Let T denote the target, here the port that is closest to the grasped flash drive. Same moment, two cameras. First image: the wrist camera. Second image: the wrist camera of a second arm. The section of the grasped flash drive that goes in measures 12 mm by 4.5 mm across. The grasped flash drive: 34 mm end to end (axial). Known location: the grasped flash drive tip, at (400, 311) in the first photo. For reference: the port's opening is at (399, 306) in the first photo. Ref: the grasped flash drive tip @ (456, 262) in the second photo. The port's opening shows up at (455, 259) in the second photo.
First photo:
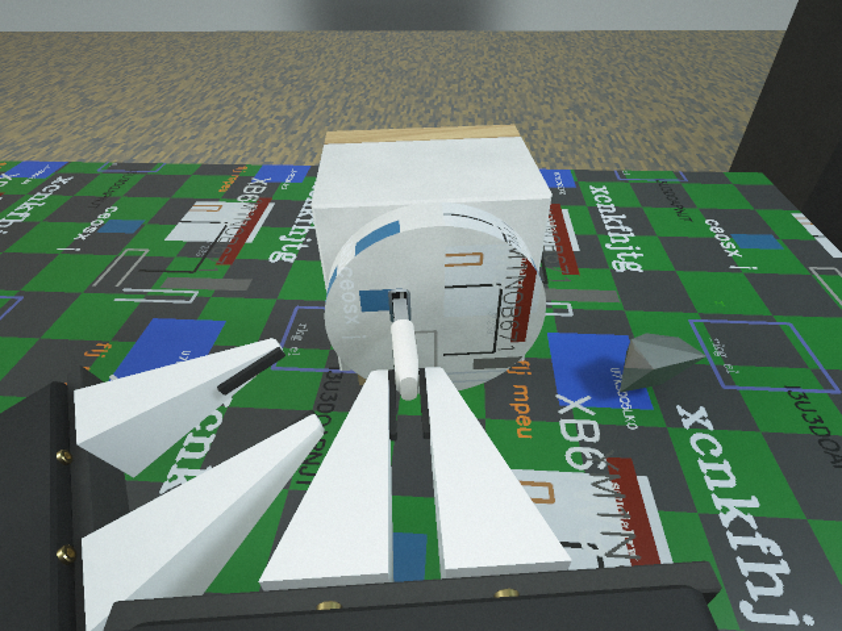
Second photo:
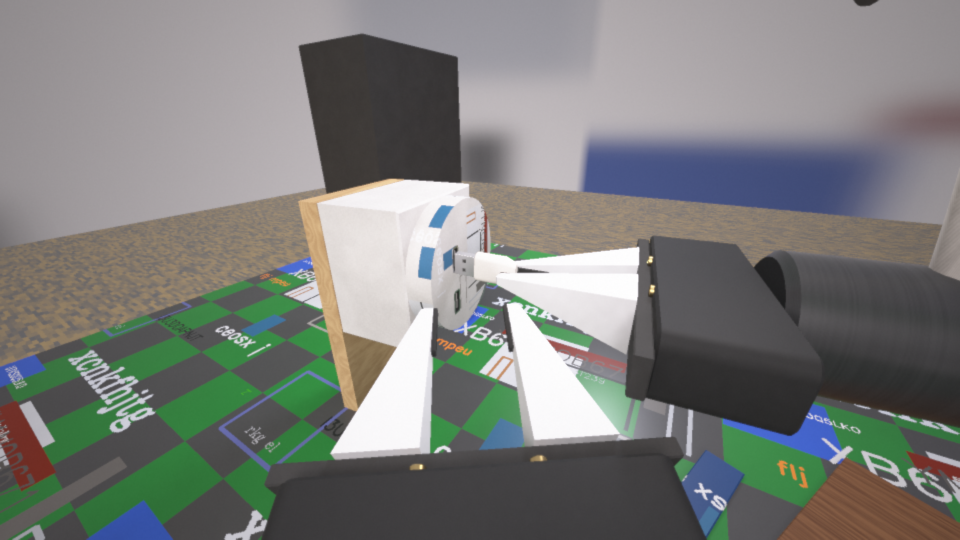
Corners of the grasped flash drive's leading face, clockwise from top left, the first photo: (392, 298), (406, 297), (407, 323), (394, 324)
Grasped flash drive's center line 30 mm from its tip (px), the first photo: (407, 377)
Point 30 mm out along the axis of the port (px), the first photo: (402, 370)
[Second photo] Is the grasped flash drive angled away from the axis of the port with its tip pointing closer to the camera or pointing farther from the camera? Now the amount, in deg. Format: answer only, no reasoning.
Closer, 3°
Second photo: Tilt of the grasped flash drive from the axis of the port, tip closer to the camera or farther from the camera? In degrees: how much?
Closer, 3°
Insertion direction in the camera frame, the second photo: [-0.92, -0.15, 0.37]
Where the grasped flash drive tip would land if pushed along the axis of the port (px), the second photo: (455, 262)
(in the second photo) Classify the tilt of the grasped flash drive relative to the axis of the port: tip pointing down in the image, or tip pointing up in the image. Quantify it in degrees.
Up, 1°
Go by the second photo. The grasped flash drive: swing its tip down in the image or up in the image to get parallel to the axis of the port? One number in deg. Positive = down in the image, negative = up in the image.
1
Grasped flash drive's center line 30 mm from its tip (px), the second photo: (508, 271)
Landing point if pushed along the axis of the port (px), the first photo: (400, 310)
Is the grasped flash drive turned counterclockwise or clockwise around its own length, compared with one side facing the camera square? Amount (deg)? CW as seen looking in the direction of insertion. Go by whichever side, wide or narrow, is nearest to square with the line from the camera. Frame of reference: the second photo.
Counterclockwise, 26°
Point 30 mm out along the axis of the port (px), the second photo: (506, 267)
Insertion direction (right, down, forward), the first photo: [-0.06, -0.65, 0.75]
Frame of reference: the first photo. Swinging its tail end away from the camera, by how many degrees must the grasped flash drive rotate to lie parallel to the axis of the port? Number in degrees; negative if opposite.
-2
